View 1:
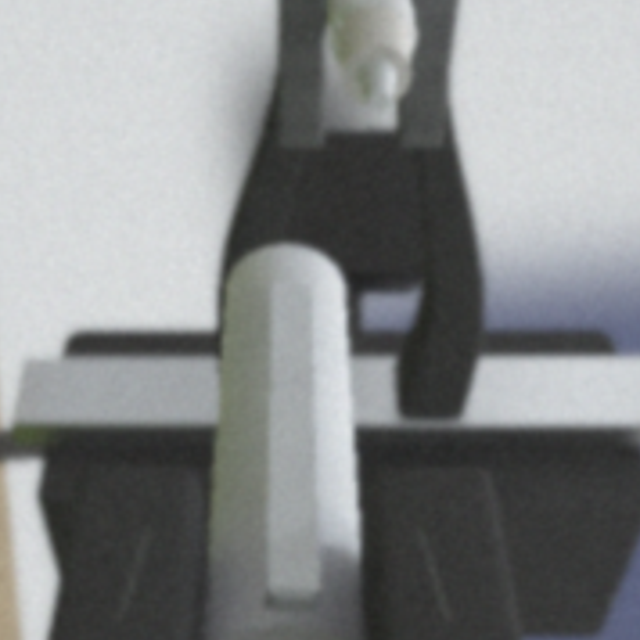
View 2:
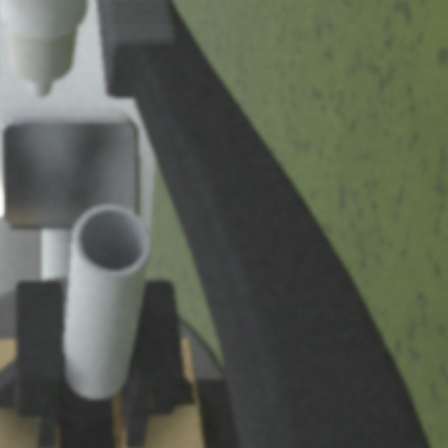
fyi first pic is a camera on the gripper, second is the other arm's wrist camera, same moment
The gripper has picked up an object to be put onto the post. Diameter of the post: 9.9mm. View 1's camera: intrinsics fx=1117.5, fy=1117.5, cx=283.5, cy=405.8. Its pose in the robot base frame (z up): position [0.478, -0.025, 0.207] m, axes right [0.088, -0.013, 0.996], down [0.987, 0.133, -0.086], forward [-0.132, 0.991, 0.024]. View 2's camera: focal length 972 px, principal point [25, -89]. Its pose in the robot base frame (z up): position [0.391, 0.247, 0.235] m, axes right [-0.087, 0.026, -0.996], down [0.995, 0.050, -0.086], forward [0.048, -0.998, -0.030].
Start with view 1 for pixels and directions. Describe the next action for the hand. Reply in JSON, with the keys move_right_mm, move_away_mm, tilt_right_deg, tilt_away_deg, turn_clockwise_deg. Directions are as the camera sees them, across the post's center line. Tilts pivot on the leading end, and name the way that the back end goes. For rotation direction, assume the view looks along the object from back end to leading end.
{"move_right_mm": 12.3, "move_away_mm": -4.0, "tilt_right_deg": 0, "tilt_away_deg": 3, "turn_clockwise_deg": 0}
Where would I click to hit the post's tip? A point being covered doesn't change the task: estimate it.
[379, 102]
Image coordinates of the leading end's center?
[284, 292]
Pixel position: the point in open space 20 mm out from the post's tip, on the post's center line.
[390, 192]
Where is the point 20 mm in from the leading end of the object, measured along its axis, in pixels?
[284, 416]
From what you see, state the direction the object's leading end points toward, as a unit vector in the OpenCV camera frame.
[0.00, -0.67, 0.74]
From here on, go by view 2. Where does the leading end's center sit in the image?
[112, 239]
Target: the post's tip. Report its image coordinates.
[40, 89]
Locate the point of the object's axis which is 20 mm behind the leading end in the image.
[104, 296]
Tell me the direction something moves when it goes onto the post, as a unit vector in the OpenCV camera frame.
[0.01, -0.76, -0.65]
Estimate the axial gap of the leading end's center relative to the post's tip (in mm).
31.7
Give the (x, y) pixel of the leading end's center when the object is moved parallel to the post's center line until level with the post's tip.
[127, 116]
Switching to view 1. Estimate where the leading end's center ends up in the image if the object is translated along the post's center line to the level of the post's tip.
[284, 136]
